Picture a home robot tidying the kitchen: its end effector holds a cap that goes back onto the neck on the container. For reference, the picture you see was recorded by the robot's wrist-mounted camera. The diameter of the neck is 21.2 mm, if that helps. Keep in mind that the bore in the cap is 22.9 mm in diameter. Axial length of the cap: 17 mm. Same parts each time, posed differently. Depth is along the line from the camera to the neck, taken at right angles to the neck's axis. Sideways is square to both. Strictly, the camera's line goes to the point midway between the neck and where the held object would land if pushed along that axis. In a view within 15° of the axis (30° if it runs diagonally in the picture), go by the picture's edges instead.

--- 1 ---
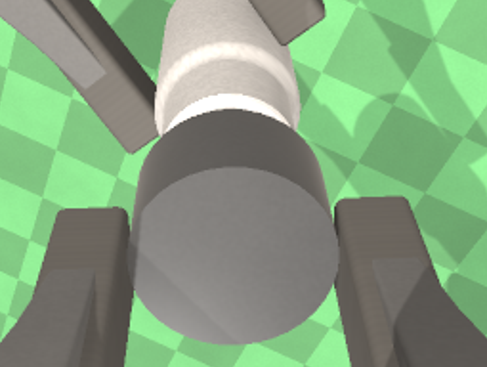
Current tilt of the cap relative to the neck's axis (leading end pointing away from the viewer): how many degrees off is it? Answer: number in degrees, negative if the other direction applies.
0
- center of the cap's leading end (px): (230, 194)
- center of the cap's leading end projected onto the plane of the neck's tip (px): (228, 160)

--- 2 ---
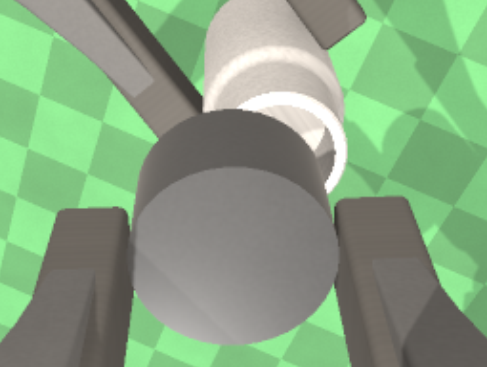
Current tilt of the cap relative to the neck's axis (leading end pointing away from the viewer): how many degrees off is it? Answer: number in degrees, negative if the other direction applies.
-2
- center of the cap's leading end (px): (230, 194)
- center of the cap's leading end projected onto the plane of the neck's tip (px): (228, 150)

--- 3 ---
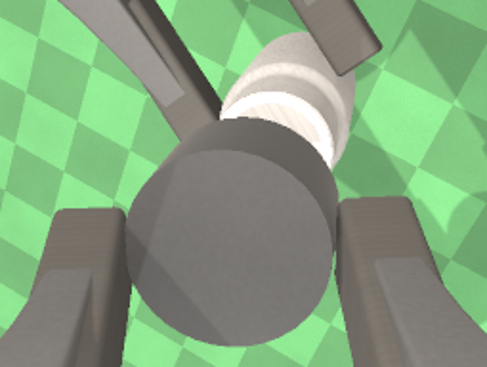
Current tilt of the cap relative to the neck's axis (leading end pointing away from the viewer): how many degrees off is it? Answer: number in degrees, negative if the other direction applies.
0
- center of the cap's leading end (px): (246, 207)
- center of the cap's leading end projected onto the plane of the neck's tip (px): (270, 152)

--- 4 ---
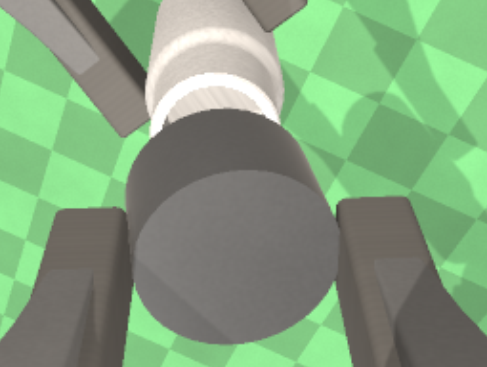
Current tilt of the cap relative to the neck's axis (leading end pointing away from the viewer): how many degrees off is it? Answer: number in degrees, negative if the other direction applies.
-3
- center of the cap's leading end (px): (218, 193)
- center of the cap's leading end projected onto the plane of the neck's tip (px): (216, 136)

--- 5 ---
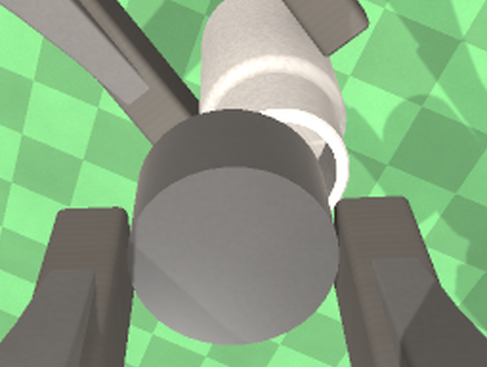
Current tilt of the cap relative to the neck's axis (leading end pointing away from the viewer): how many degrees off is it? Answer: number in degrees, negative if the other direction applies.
0
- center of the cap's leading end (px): (230, 194)
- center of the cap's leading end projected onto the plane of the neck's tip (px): (228, 163)

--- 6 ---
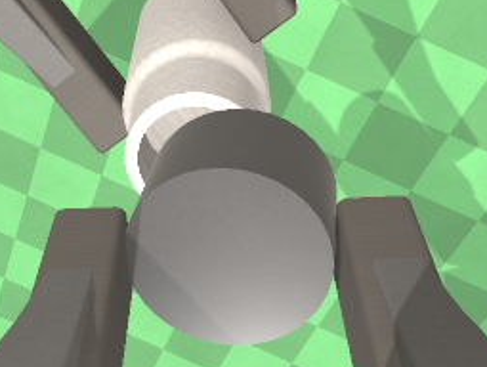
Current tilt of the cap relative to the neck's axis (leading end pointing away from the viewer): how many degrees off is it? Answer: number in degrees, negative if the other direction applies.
0
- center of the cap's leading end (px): (242, 194)
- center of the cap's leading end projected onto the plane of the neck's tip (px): (240, 165)

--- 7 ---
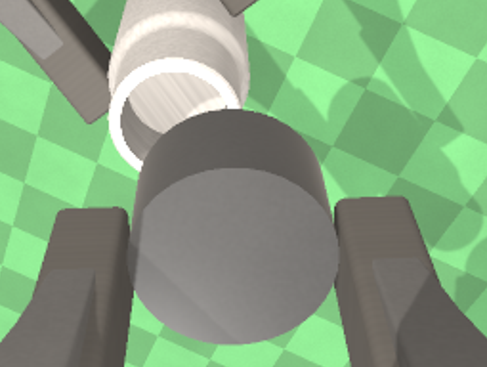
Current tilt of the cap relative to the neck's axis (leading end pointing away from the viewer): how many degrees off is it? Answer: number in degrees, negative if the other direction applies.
0
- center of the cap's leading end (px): (229, 194)
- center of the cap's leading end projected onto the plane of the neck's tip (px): (228, 140)

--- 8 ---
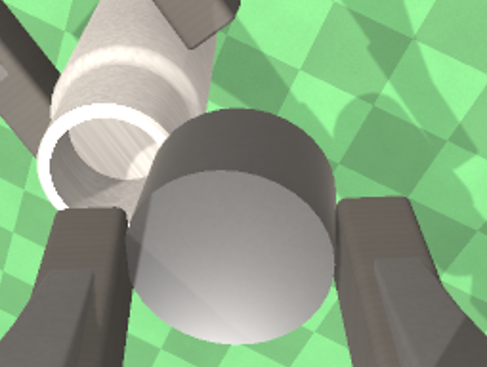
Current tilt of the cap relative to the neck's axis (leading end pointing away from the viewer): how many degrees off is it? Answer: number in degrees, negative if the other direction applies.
-2
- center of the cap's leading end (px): (241, 192)
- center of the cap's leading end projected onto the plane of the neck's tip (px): (241, 189)
